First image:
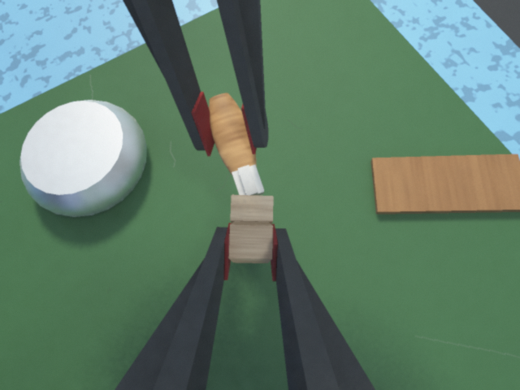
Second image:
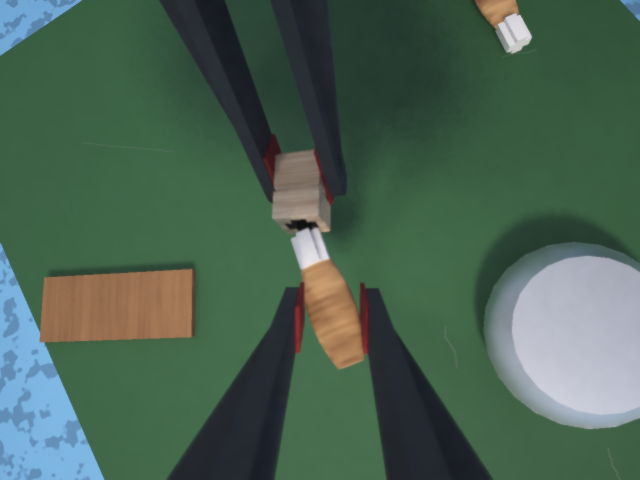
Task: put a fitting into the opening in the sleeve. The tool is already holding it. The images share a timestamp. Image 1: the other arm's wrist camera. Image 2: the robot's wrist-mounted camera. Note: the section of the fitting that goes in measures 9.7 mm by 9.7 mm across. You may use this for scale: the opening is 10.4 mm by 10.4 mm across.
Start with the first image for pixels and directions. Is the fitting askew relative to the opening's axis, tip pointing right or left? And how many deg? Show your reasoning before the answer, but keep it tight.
Tip at (252, 196)
30 mm back along its center line: (229, 127)
If it were straight, that would be at (255, 123)
The difference has a component of 25.4 px left
At about 2.46 px/mm, that's 25.4 / 2.46 = 10.3 mm
Its tail end leans asin(10.3 / 30) = 20° that way, so its tip points right
Final answer: right, 20°

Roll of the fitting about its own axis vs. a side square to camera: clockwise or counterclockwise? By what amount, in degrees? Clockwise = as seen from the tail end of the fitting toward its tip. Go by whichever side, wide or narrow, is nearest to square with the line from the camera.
counterclockwise, 2°

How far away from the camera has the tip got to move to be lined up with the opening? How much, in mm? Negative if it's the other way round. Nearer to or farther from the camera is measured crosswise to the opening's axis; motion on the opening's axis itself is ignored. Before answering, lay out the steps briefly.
The first image: tip at (252, 196), opening at (252, 198)
The second image: tip at (305, 235), opening at (302, 225)
Let g be the gap along the axis, d the offset away from the first image's camera, and s the offset to the right in the first image
s ≈ 0.2 mm
In the first image it looks 0.9 mm out along the axis: 0.98 g - 0.17 d = 0.9
In the second image it looks 3.2 mm out along the axis: 0.93 g + 0.35 d + 0.12 s = 3.2
Solving: g = 1.7 mm, d = 4.5 mm
Final answer: -4.5

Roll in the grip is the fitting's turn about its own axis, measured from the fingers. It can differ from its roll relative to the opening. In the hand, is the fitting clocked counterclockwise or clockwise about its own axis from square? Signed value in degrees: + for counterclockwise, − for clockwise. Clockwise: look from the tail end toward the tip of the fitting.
13

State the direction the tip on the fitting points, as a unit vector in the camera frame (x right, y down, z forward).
[0.32, 0.93, -0.16]

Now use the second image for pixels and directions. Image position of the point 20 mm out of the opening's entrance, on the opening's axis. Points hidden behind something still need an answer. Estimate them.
(300, 285)

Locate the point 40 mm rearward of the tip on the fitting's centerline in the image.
(346, 350)

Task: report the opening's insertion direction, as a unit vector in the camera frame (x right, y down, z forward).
[0.02, -0.94, 0.33]

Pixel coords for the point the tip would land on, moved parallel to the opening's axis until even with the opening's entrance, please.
(305, 230)

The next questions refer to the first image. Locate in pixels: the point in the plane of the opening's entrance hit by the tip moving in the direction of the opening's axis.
(252, 200)

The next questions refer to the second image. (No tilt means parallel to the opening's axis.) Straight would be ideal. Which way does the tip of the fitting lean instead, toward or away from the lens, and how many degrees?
Away from the lens, 6°

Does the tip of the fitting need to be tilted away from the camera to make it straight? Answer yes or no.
no
